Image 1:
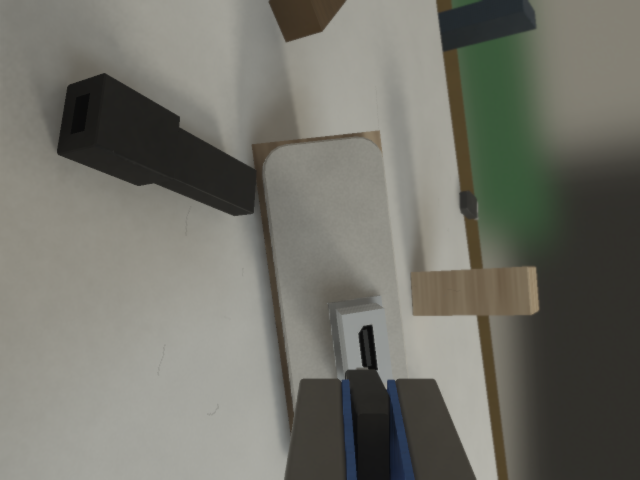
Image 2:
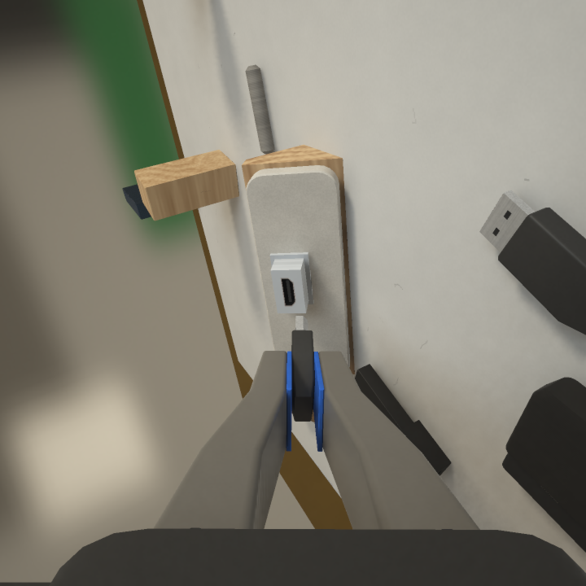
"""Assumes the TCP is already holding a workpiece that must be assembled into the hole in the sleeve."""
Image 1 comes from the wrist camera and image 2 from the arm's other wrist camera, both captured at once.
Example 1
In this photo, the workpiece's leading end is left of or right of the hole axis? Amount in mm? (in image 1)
Left, 9.6 mm
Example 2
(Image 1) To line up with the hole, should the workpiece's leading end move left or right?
Right
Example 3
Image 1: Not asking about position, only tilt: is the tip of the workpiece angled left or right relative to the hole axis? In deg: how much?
Right, 8.8 deg
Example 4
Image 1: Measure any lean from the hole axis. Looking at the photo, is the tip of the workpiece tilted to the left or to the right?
To the right.
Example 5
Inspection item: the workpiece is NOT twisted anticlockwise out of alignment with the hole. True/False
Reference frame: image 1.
True
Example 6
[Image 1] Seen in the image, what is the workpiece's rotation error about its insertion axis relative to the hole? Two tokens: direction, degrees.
clockwise 7.7
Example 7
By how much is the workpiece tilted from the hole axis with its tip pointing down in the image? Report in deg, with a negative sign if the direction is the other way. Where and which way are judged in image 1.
5.0
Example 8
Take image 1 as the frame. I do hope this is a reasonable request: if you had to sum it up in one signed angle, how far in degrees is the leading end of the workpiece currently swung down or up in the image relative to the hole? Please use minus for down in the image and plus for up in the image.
-5.0°
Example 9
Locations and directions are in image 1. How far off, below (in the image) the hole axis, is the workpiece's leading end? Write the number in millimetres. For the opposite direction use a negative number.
3.8
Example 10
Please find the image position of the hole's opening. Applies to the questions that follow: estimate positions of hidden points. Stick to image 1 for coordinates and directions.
(367, 348)
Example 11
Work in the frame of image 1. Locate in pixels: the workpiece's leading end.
(358, 396)
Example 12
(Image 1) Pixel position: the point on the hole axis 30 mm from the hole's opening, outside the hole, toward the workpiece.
(397, 379)
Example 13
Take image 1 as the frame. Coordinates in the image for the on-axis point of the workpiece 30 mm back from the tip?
(369, 437)
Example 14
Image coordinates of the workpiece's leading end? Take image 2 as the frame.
(301, 329)
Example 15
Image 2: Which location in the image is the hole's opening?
(288, 292)
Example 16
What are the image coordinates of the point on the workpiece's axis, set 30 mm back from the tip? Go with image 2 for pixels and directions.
(302, 392)
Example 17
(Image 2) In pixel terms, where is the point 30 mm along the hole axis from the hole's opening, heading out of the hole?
(276, 334)
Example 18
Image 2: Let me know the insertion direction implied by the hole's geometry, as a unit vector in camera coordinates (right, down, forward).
[0.15, -0.55, 0.82]
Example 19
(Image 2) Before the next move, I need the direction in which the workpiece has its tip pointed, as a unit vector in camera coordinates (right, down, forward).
[0.00, -0.62, 0.78]
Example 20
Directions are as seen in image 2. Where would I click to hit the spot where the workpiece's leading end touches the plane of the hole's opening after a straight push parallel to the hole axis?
(310, 287)
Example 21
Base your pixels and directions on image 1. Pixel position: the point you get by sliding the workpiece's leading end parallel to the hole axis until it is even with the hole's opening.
(336, 362)
